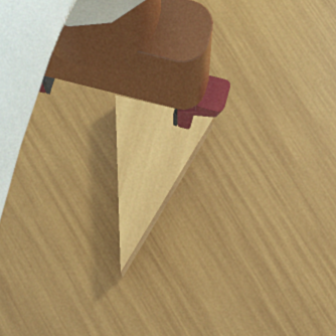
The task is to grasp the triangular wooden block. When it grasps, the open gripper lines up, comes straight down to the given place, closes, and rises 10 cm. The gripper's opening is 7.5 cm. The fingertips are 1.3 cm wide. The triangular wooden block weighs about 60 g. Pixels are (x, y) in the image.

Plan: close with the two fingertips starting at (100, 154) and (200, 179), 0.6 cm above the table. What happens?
It's held firmly, and lifts cleanly.
